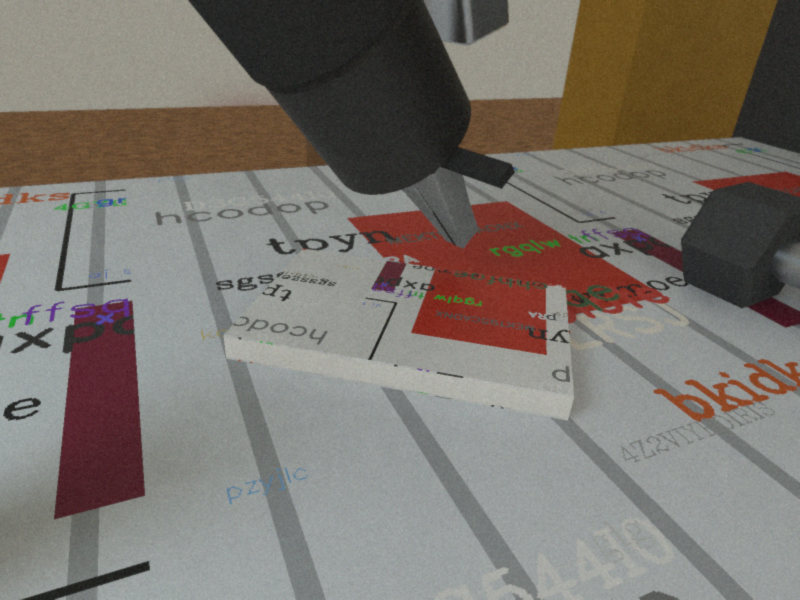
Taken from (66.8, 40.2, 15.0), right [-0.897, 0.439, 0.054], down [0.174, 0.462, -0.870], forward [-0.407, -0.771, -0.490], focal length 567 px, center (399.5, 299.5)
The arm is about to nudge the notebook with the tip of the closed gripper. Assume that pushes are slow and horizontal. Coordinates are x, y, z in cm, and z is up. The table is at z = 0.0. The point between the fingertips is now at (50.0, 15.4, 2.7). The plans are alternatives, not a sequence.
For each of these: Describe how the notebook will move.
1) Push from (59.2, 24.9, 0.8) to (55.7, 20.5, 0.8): It slides along with almost no turn.
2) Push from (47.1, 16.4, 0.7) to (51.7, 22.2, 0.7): It slides, and turns clockwise by about 30° (seen from above).
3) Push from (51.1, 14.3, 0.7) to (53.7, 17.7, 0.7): It slides along with almost no turn.
